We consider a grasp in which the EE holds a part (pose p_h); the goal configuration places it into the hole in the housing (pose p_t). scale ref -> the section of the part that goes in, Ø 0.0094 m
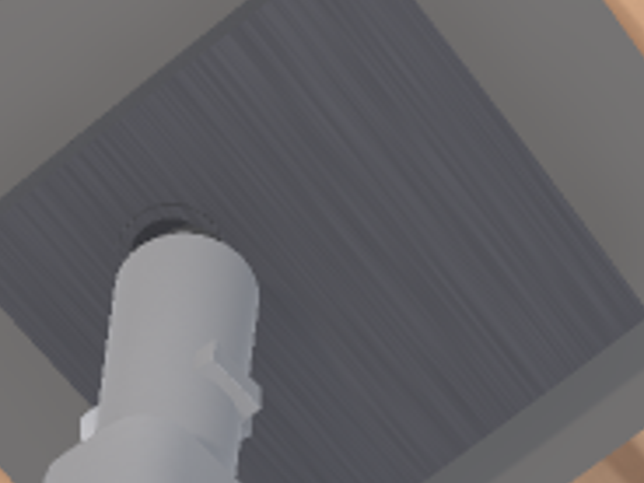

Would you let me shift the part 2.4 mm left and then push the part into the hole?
Not yet. Tilt the part's back end 5° right and 11° toward the camera, pivoting on its tip. Then make that move, and guide it straight in.
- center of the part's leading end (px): x=191, y=259
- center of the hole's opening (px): x=171, y=258
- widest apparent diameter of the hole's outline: 84 px
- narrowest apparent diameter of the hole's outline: 79 px
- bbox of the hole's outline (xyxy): [129, 218, 213, 297]
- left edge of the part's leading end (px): x=153, y=258
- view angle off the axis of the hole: 19°
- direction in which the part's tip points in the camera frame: [0.06, -0.50, 0.87]
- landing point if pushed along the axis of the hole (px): x=191, y=256
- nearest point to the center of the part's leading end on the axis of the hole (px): x=171, y=261
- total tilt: 12°
